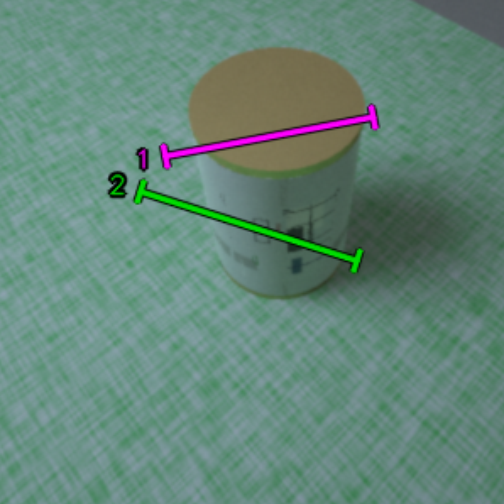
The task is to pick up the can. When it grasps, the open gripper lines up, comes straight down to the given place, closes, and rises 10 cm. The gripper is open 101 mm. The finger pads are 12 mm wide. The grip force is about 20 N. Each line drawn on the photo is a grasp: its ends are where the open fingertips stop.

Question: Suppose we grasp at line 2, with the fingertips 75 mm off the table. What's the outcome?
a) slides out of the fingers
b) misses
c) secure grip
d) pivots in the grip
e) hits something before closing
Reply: a
